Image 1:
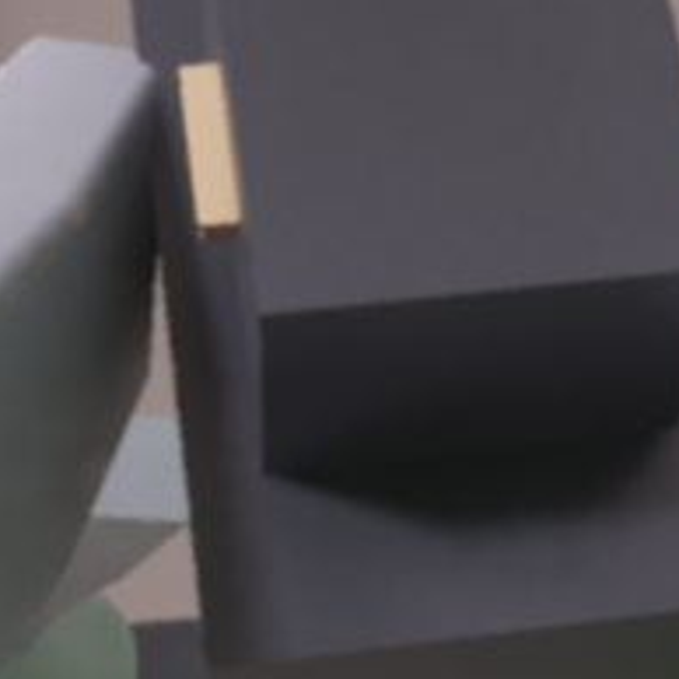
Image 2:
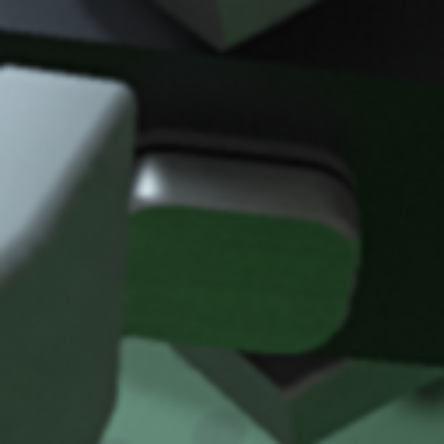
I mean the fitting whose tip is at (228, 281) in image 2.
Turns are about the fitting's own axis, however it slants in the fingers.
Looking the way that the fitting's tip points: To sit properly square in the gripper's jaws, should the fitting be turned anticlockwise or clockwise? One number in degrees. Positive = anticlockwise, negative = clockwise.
-16
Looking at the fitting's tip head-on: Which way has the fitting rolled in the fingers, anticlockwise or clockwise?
clockwise
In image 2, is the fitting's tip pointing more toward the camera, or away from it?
toward
